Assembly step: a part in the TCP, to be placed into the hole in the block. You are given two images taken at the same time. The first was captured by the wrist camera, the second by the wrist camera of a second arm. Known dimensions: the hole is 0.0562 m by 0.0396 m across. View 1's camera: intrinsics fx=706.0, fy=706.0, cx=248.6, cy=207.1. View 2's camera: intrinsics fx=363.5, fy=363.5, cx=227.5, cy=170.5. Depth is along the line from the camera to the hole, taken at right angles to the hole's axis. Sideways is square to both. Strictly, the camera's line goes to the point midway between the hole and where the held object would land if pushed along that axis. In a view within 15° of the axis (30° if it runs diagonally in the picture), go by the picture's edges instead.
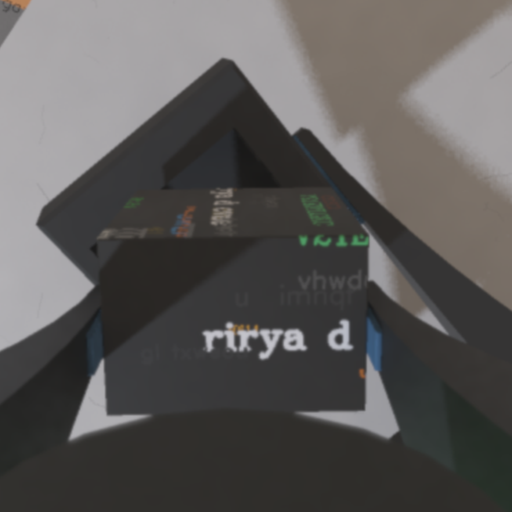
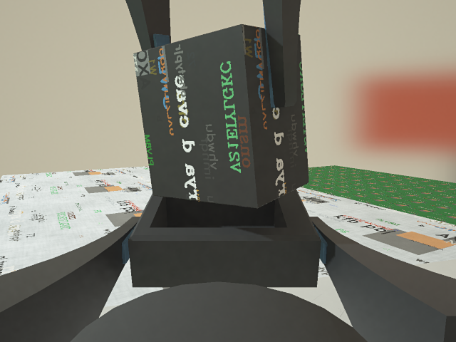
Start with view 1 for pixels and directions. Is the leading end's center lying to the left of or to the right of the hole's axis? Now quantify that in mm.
Right, 6.1 mm
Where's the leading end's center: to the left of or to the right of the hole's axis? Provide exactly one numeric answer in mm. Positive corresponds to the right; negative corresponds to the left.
+6.1
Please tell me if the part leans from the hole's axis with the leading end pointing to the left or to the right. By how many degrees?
Right, 8°
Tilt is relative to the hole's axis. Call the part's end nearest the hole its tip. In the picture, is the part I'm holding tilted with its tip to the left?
No
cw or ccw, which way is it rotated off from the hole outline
cw
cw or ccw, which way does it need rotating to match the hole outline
ccw
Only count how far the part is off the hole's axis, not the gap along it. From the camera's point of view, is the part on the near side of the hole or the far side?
The far side.
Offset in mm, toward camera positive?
-5.6 mm
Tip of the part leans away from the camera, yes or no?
Yes
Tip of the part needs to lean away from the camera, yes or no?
No
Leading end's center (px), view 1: [235, 254]
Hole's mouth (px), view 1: [203, 236]
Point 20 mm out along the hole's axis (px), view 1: [212, 256]
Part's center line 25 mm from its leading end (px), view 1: [235, 278]
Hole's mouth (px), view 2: [219, 207]
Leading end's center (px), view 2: [229, 189]
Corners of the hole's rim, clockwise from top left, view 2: [165, 191], [275, 191], [287, 227], [149, 227]
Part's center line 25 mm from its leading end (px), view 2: [223, 131]
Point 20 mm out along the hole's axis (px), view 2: [219, 166]
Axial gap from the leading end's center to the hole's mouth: 11.6 mm
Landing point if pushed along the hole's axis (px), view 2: [229, 214]
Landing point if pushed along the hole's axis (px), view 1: [229, 242]
